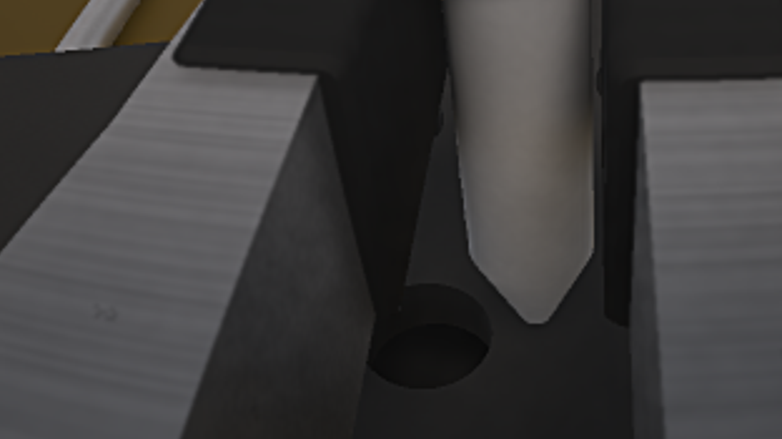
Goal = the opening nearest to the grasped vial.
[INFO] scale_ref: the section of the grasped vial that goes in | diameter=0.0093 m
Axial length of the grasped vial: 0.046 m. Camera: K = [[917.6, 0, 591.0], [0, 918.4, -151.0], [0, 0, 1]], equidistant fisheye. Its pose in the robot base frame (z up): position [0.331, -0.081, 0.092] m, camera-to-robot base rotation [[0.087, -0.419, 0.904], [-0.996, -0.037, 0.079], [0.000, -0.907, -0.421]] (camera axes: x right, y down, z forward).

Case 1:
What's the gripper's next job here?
Tilt the grasped vial's tail end 4.3 deg towards the camera, pivoting on its tip. Move the grasped vial 9.3 mm left and 2.0 mm away from the camera. Then push it straight in.
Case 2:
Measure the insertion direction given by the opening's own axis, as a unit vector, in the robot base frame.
[0.00, 0.00, -1.00]
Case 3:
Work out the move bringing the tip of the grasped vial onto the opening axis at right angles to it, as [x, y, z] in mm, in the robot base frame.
[-0.7, 9.5, 0.0]
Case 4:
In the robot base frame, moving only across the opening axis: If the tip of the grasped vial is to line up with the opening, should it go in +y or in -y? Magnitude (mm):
+y, 9.5 mm
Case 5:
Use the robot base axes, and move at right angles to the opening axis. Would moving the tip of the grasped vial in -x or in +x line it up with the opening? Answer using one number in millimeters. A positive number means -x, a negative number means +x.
0.7
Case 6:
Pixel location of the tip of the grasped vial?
(536, 313)
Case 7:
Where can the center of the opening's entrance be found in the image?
(424, 334)
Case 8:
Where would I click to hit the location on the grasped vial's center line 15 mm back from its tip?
(527, 175)
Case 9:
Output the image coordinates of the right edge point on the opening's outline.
(491, 326)
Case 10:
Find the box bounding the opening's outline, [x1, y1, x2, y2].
[358, 283, 491, 389]
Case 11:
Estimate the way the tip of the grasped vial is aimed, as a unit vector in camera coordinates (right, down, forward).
[0.01, 0.94, 0.35]
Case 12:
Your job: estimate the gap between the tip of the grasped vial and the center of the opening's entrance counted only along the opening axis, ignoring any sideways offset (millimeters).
3.9 mm
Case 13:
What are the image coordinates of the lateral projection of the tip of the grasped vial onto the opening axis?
(418, 307)
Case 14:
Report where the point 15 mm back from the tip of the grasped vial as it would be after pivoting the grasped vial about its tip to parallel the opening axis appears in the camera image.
(527, 187)
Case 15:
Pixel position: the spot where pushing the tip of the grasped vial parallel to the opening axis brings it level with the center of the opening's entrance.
(538, 340)
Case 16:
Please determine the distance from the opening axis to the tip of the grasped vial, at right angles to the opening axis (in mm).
9.5 mm
